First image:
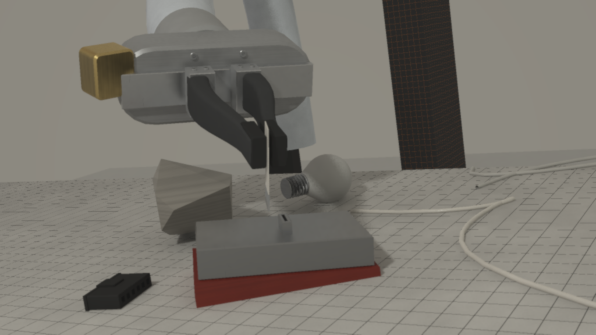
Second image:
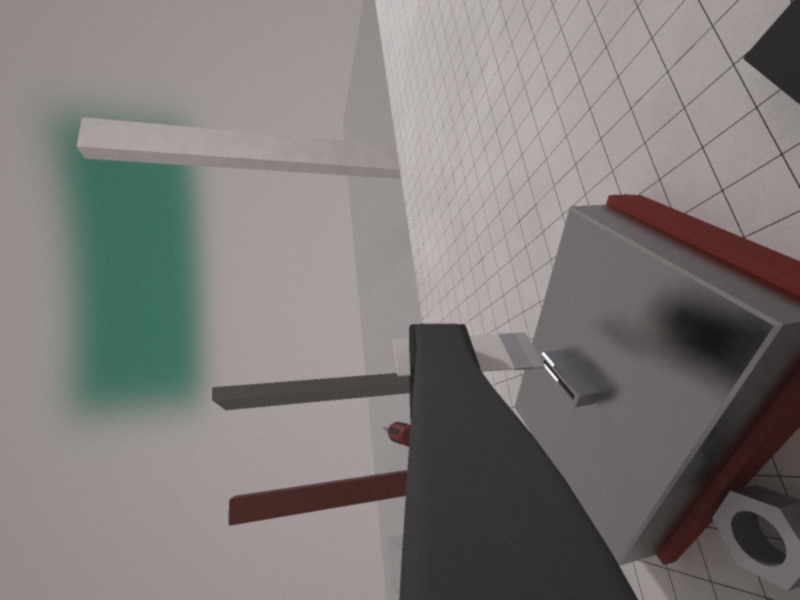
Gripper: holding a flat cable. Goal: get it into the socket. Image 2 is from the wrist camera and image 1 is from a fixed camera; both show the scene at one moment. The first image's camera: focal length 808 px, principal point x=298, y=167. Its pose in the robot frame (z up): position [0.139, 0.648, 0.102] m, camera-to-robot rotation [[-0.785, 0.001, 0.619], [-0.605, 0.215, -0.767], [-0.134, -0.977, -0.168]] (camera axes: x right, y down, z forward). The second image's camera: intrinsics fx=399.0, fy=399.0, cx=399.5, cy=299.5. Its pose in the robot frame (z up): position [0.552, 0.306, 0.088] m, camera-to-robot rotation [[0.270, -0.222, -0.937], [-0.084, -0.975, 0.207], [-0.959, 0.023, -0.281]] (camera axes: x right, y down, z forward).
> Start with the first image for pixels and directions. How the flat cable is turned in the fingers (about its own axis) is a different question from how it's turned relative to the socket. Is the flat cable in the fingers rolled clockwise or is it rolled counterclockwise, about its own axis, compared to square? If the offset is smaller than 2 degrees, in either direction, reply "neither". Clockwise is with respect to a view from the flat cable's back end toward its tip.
Clockwise
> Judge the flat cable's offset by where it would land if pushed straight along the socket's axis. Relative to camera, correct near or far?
Far
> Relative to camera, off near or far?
Near
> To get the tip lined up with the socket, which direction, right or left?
Right
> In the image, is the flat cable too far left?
Yes
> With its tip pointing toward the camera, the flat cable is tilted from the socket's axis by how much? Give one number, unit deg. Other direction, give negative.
-8
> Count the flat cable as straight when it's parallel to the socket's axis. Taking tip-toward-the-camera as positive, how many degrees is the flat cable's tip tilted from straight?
-8 degrees
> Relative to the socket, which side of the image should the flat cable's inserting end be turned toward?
Right
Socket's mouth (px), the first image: x=284, y=217
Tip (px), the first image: x=267, y=206
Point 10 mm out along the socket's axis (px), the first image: x=283, y=200
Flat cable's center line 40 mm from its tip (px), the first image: x=266, y=137
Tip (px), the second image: x=534, y=349
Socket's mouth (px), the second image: x=557, y=378
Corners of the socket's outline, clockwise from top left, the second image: x=543, y=359, x=574, y=395, x=572, y=399, x=542, y=362
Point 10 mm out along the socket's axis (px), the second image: x=531, y=382
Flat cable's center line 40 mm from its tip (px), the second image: x=417, y=355
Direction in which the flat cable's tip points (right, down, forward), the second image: [0.99, -0.04, 0.10]
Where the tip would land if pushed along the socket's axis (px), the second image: x=556, y=346
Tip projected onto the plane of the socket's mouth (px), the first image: x=268, y=220
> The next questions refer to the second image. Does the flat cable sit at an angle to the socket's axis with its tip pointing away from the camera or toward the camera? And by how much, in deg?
Toward, 7 degrees
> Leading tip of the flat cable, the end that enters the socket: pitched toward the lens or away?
Toward the lens
